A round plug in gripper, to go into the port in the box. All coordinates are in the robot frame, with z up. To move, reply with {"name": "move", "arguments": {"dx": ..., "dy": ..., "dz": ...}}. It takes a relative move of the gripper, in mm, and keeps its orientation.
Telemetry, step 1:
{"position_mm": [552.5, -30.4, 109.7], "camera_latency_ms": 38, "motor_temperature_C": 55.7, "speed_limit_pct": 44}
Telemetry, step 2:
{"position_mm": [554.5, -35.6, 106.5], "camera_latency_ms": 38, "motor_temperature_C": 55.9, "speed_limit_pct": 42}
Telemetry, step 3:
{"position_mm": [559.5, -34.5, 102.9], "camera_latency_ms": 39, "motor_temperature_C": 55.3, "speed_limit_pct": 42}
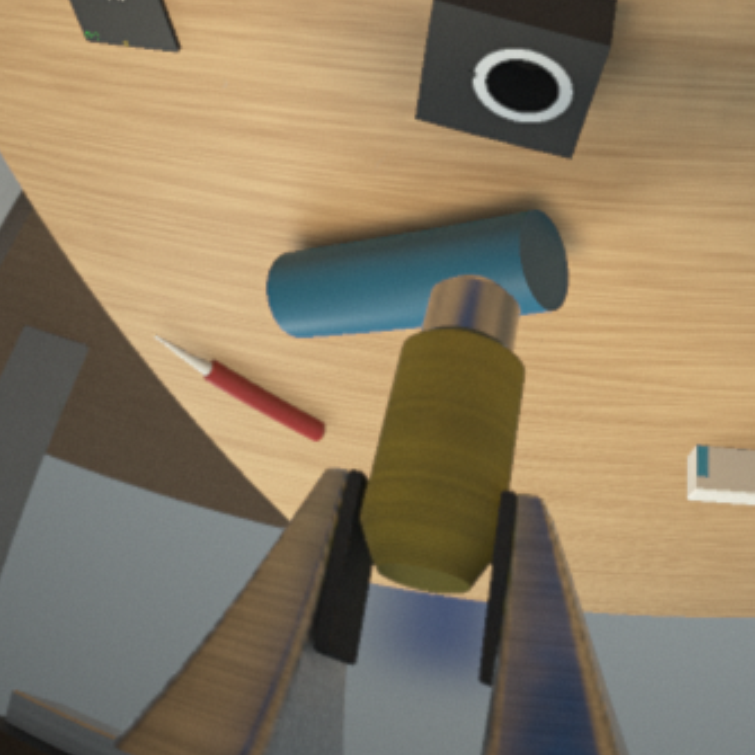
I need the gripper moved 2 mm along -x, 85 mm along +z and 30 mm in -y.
{"name": "move", "arguments": {"dx": -2.0, "dy": -30.0, "dz": 85.0}}
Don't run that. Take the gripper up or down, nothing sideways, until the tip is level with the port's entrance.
{"name": "move", "arguments": {"dx": 0.0, "dy": 0.0, "dz": -50.9}}
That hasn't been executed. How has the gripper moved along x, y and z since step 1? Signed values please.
[7.0, -4.1, -6.8]
